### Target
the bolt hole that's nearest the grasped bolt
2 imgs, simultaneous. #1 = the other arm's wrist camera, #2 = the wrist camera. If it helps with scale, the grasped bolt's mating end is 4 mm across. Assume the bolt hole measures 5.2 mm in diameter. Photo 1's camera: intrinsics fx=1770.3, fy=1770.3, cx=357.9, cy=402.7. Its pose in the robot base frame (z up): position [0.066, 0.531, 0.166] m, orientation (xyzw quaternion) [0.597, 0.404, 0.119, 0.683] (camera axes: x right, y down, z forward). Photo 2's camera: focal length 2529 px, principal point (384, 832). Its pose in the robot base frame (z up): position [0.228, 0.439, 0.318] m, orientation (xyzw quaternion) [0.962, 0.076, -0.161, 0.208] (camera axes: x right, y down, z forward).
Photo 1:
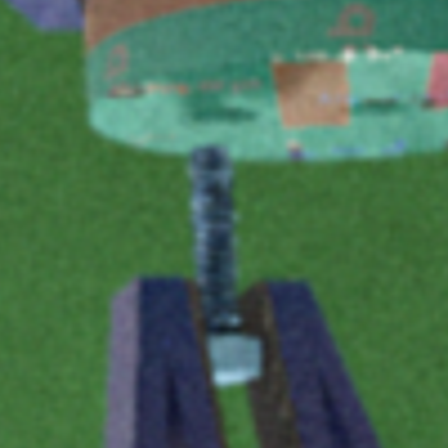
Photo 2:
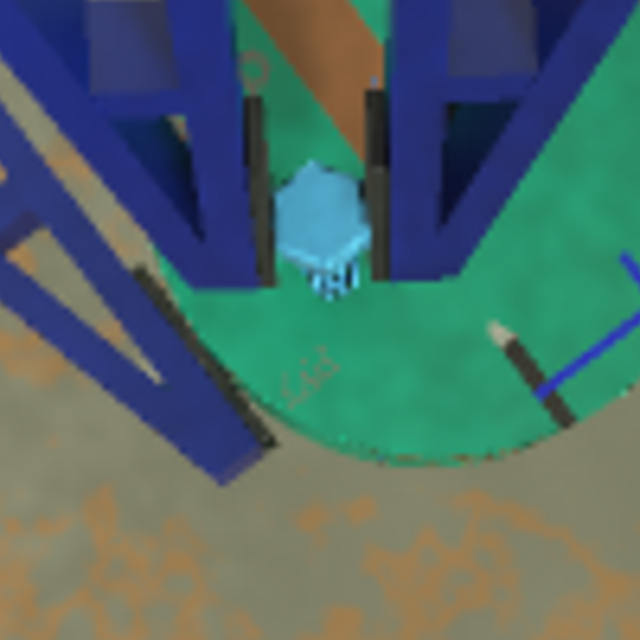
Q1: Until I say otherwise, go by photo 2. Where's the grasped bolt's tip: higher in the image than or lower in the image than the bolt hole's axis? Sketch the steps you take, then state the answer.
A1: Tip at (332, 272), bolt hole at (323, 224)
Gap along the axis ≈ 2.3 mm
Pushed straight in, it lands at (332, 275)
Its miss has a component of 51.4 px toward the bottom of the picture
Scale that way ≈ 13.69 px/mm
Offset = 51.4 / 13.69 = 3.8 mm
Answer: lower
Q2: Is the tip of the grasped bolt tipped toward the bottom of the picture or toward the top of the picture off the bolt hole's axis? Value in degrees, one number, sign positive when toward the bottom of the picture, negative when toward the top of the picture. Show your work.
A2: Tip at (332, 272)
20 mm back along its center line: (320, 218)
If it were straight, that would be at (331, 239)
The difference has a component of 21.1 px toward the top of the picture
At about 15.51 px/mm, that's 21.1 / 15.51 = 1.4 mm
Its back end leans asin(1.4 / 20) = 4° that way, so its tip points toward the bottom of the picture
Answer: +4
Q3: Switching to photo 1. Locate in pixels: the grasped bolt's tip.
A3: (210, 149)
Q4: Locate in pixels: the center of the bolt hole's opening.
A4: (225, 116)
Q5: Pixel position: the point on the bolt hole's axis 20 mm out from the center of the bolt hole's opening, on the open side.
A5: (235, 333)
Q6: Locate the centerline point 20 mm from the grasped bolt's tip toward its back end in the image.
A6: (221, 360)
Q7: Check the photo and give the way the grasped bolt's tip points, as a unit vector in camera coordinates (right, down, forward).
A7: [-0.06, -0.99, 0.12]
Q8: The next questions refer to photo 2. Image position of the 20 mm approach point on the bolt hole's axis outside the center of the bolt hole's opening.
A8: (321, 186)
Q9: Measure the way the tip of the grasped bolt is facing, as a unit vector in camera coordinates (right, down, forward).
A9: [0.02, -0.04, 1.00]
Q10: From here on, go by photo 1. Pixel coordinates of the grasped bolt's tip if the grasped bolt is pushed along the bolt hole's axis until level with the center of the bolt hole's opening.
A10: (209, 124)
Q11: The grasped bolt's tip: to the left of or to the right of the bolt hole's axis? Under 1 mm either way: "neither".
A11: left
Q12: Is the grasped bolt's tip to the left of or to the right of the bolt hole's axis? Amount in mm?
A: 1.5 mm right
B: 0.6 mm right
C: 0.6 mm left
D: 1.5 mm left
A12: D
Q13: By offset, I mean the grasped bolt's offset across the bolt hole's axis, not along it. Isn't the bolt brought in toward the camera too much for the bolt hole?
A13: No
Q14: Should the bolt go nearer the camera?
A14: Yes
